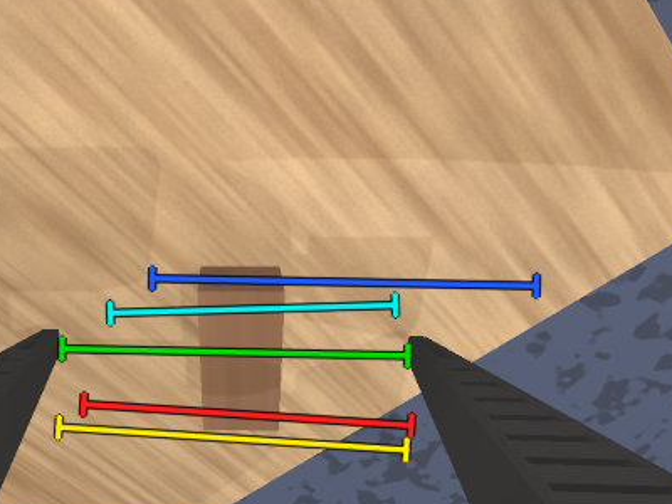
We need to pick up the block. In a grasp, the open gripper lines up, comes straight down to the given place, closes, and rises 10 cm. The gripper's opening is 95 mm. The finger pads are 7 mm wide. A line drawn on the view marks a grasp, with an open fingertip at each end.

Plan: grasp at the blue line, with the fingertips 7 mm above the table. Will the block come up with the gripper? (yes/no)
no
